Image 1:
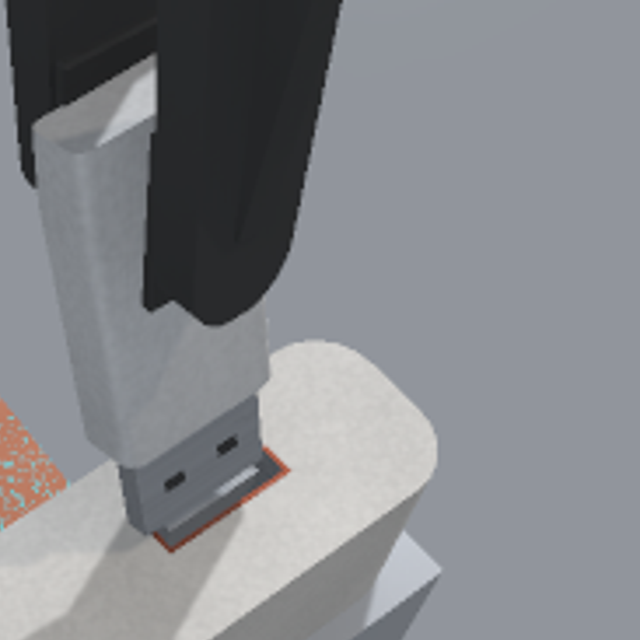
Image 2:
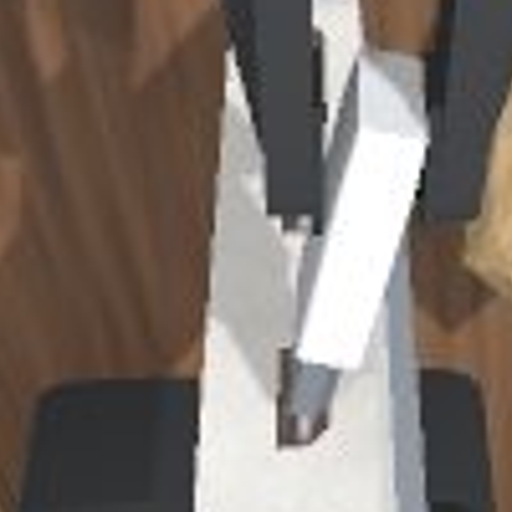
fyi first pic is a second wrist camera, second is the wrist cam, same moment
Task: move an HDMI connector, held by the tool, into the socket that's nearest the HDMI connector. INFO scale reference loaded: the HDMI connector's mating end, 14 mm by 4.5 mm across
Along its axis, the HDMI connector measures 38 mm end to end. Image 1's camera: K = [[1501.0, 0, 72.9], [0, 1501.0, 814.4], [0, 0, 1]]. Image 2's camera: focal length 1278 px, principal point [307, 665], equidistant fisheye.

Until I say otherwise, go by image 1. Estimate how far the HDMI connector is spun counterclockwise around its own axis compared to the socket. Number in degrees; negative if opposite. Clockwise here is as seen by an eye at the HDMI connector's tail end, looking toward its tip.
-2
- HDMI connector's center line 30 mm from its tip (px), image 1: [149, 192]
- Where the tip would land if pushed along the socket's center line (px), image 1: [188, 494]
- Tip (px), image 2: [310, 374]

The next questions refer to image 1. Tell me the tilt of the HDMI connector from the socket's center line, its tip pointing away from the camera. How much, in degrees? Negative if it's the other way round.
-10
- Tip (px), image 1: [190, 487]
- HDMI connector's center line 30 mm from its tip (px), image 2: [372, 158]
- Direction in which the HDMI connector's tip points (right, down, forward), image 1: [0.17, 0.58, 0.80]
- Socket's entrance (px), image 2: [303, 394]
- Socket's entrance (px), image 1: [211, 491]
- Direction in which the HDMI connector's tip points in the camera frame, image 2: [-0.19, 0.53, 0.83]
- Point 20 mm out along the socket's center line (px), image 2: [271, 263]
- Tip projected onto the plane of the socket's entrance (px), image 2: [312, 380]
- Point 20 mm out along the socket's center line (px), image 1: [254, 349]

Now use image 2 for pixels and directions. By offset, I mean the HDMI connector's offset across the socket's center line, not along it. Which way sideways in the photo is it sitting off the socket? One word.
right

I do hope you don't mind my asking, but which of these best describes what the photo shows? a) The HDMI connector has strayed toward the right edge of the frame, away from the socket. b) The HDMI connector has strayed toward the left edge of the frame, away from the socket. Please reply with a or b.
a

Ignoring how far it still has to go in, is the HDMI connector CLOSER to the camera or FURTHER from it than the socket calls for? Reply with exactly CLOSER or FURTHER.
FURTHER

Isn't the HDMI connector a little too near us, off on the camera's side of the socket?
No
